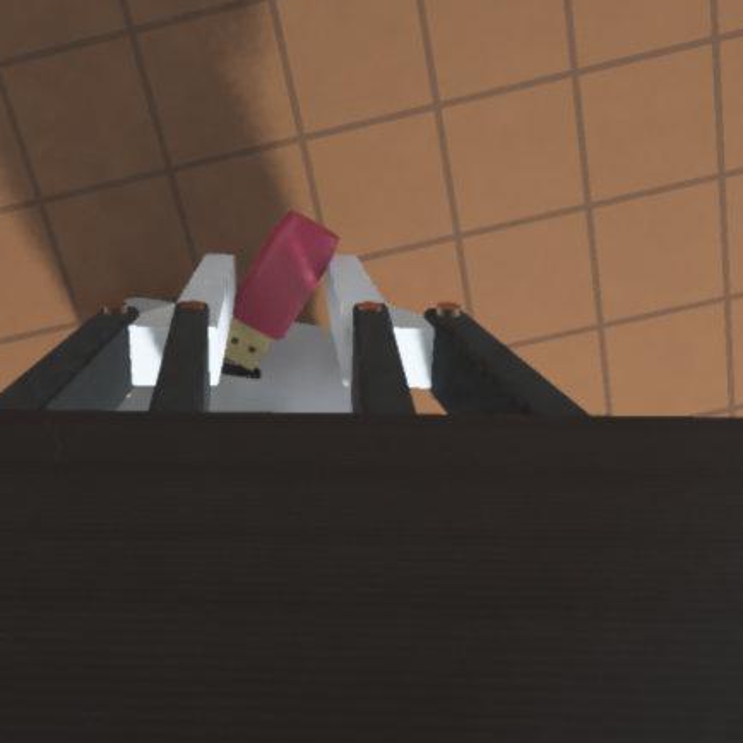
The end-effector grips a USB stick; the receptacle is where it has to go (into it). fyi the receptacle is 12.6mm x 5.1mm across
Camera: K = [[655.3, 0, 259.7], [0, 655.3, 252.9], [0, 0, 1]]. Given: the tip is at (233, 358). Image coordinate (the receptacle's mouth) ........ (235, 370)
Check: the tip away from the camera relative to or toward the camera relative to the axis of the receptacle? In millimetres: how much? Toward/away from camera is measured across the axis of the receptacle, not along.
0.1 mm away
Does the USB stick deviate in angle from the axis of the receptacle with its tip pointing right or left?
Left
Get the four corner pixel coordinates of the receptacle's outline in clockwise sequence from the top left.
(212, 362), (257, 369), (257, 377), (211, 370)
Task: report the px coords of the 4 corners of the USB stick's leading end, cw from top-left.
(215, 344), (253, 364), (252, 372), (213, 351)
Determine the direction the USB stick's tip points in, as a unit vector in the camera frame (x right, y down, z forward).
[-0.49, 0.83, 0.25]
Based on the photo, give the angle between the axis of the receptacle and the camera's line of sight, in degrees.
64
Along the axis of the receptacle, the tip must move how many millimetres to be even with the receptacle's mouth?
3.4 mm
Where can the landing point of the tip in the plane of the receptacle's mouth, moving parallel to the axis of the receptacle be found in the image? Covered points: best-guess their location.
(231, 369)
